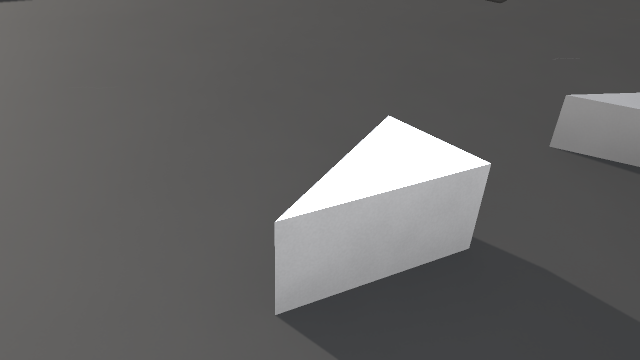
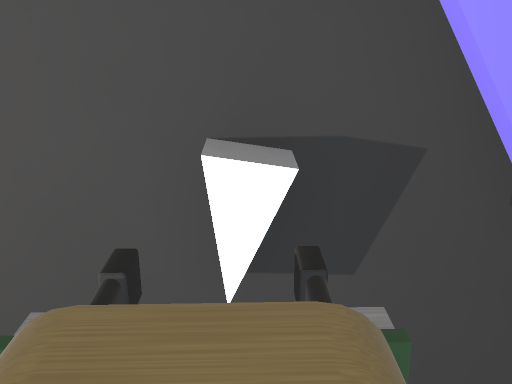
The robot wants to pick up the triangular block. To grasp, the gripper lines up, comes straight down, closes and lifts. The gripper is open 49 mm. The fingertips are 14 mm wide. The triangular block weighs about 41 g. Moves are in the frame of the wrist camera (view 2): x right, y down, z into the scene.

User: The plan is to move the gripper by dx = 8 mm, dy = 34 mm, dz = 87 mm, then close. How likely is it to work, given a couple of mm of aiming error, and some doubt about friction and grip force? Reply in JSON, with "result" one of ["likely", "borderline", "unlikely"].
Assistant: {"result": "unlikely"}

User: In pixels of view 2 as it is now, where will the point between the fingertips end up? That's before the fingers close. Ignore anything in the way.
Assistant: (247, 311)

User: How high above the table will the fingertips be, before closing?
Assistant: 14 mm
